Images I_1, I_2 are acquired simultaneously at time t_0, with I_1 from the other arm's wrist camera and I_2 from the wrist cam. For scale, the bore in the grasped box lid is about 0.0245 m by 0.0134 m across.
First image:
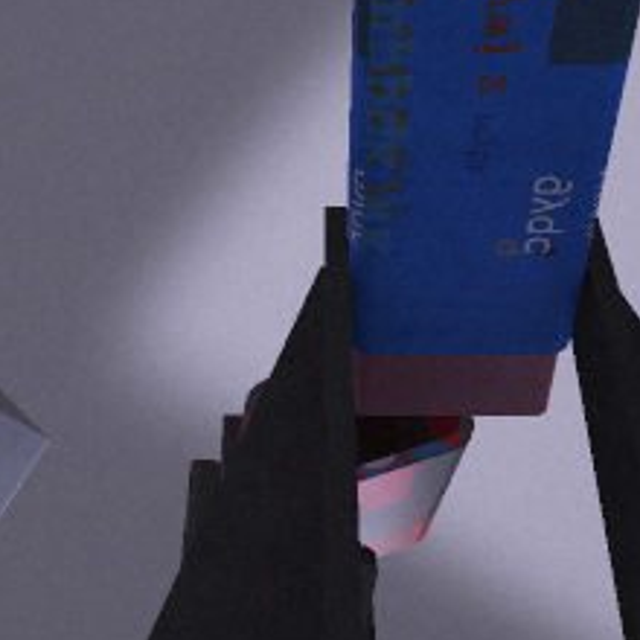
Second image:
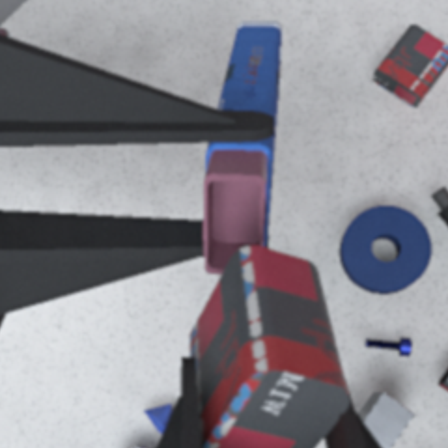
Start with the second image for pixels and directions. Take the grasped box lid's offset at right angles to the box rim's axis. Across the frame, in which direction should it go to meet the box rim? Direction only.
left
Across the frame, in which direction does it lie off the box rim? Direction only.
right
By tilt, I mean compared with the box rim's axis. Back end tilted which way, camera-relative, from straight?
Away from the camera.
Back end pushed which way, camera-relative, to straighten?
Toward the camera.
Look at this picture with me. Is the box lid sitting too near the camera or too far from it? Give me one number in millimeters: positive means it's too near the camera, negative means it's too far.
-9 mm
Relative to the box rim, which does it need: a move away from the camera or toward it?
toward
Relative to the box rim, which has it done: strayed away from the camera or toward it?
away
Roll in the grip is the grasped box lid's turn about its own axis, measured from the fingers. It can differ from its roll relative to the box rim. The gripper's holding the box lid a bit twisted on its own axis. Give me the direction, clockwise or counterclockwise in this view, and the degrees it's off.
Clockwise, 20°
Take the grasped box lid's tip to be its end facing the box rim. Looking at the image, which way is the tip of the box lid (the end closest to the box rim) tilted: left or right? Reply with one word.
left
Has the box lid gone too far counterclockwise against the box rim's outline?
No
